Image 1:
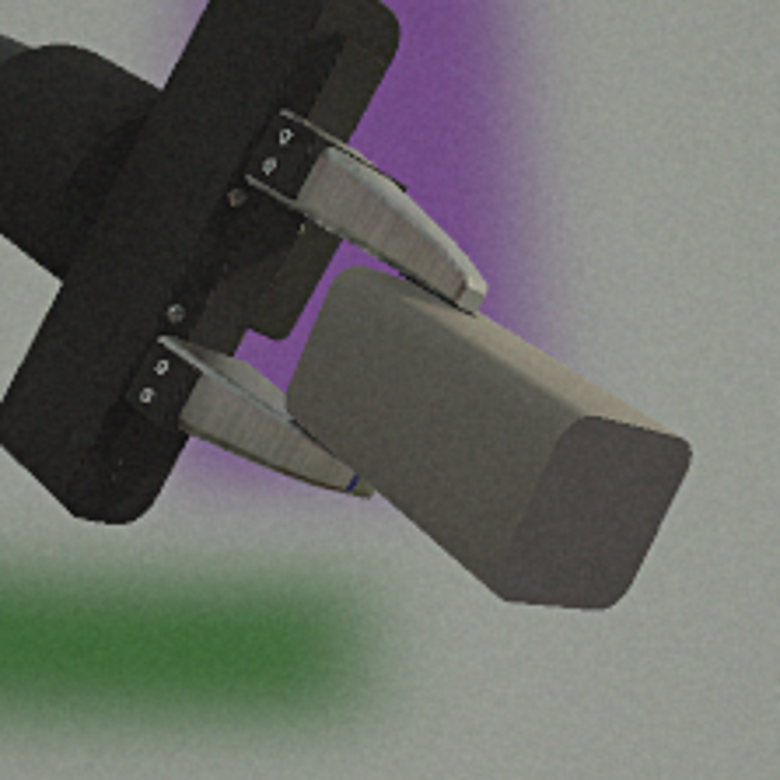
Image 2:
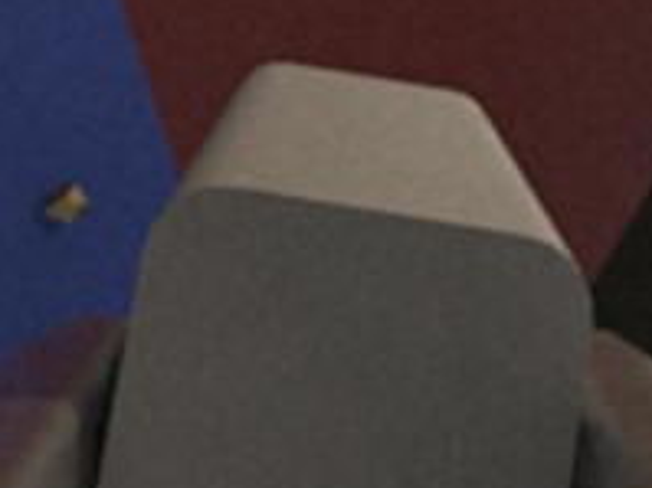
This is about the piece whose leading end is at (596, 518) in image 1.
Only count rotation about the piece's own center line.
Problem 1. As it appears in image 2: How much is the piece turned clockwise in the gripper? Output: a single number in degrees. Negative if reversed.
8
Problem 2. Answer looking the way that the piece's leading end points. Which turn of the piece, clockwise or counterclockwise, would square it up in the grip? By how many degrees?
counterclockwise, 8°
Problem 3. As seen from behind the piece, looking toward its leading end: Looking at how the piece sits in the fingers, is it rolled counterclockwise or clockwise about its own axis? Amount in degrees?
clockwise, 8°
